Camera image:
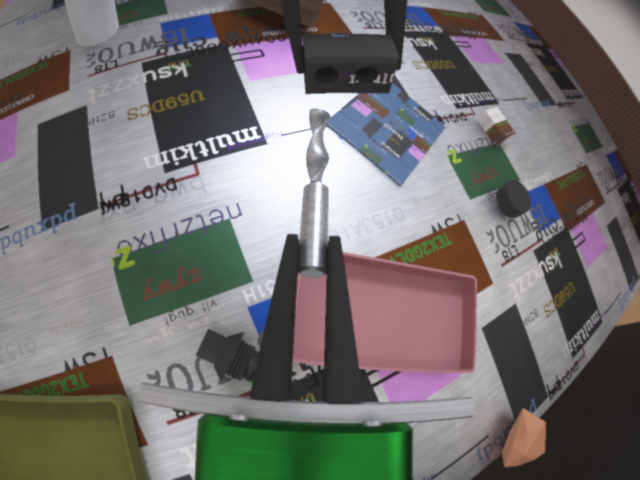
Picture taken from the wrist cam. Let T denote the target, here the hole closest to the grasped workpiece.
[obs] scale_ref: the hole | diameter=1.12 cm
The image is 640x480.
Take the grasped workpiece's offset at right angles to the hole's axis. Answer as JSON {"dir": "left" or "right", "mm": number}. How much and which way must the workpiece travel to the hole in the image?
{"dir": "right", "mm": 5}
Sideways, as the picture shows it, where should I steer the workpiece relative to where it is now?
Further right
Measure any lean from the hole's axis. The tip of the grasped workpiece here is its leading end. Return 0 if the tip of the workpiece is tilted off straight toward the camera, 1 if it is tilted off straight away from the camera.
1
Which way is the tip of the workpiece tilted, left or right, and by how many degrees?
Right, 6 degrees
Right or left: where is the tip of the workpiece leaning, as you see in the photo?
right
